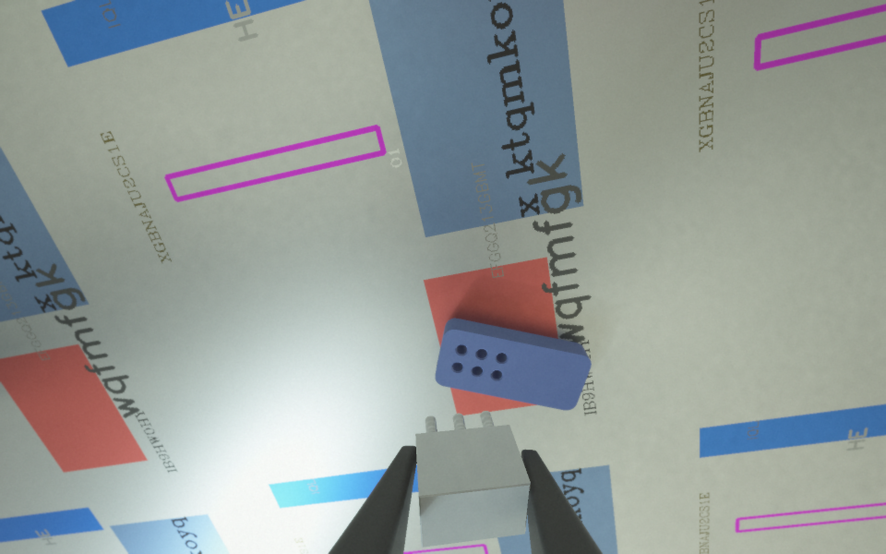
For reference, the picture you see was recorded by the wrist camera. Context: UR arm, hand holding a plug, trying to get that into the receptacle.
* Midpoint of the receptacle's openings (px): (479, 362)
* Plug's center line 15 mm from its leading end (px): (466, 470)
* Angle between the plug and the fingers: 11°
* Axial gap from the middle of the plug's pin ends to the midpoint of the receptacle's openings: 41.1 mm
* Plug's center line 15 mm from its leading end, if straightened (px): (455, 468)
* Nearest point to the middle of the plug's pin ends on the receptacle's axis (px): (481, 437)
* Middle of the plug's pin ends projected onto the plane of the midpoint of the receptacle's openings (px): (461, 355)
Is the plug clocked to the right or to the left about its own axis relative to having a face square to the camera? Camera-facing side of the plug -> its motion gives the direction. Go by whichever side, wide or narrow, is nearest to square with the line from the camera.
Right
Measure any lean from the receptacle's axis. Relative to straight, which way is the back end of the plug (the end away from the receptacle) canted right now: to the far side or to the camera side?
Far side
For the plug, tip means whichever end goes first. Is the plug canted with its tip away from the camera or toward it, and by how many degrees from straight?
Tip toward the camera, 3°
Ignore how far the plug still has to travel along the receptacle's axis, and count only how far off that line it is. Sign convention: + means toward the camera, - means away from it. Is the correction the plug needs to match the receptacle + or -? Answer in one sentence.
The correction is -.
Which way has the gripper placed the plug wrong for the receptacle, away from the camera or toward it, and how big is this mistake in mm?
Toward the camera, 3.0 mm.
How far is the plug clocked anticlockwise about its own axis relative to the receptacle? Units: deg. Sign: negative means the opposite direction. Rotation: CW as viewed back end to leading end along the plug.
12
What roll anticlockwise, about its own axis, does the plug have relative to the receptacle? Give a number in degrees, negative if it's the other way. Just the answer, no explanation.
12
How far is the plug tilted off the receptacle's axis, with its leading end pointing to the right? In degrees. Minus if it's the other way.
-10
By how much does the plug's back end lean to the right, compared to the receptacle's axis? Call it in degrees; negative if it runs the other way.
10
